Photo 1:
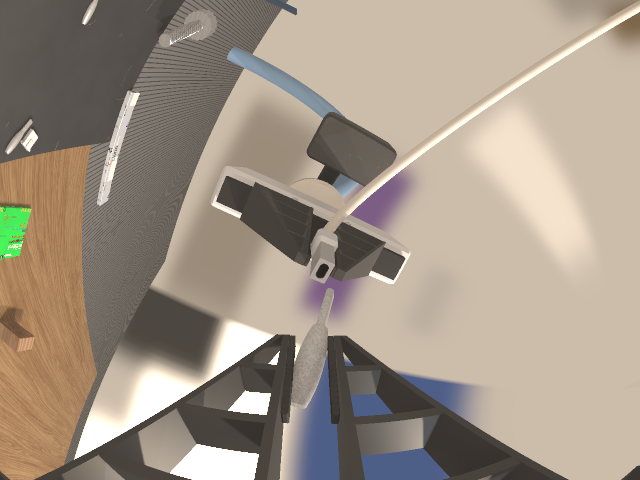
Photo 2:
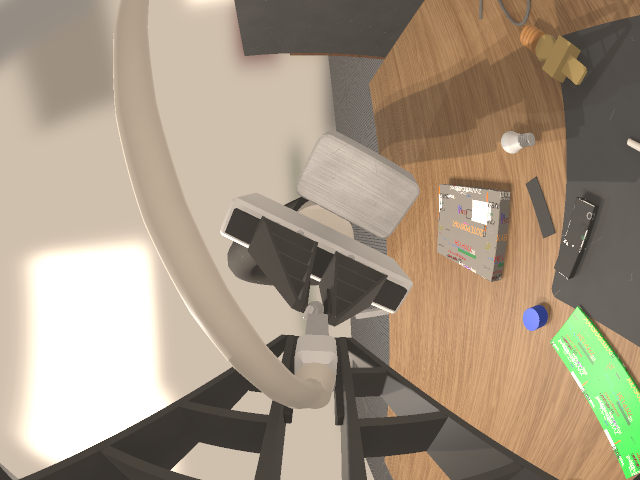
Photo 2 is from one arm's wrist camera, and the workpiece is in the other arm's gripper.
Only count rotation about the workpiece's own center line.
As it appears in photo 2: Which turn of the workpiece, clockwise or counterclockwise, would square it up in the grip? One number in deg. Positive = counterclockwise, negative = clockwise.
+2.6
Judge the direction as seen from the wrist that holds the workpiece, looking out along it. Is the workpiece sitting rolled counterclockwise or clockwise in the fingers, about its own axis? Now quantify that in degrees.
counterclockwise, 2.6°
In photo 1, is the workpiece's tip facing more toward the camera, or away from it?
away
